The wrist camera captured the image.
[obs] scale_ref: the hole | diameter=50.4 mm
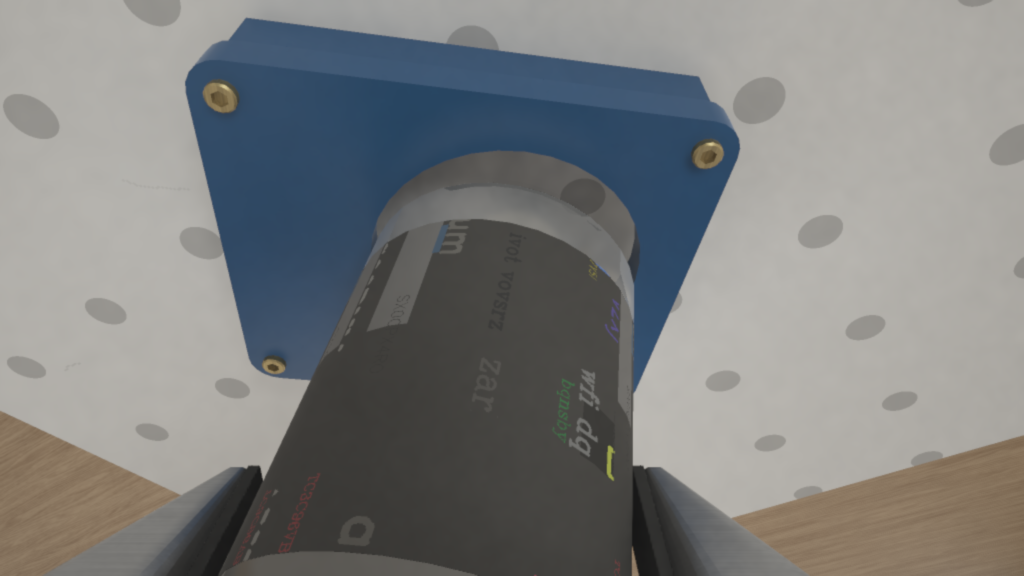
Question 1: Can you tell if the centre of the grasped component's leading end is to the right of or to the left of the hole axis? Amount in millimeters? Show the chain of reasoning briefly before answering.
Leading end at (502, 285), hole at (505, 266)
Gap along the axis ≈ 5.2 mm
Pushed straight in, it lands at (502, 266)
Its miss has a component of 2.9 px left
Scale that way ≈ 5.29 px/mm
Offset = 2.9 / 5.29 = 0.5 mm
Answer: left, 0.5 mm

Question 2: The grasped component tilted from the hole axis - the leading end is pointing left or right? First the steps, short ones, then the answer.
Leading end at (502, 285)
50 mm back along its center line: (441, 553)
If it were straight, that would be at (498, 558)
The difference has a component of 56.7 px left
At about 7.9 px/mm, that's 56.7 / 7.9 = 7.2 mm
Its rear end leans asin(7.2 / 50) = 8° that way, so its leading end points right
Answer: right
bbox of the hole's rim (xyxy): [371, 150, 638, 353]
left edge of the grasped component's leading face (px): (387, 272)
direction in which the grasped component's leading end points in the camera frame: [0.14, -0.68, 0.72]
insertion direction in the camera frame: [0.00, -0.69, 0.72]
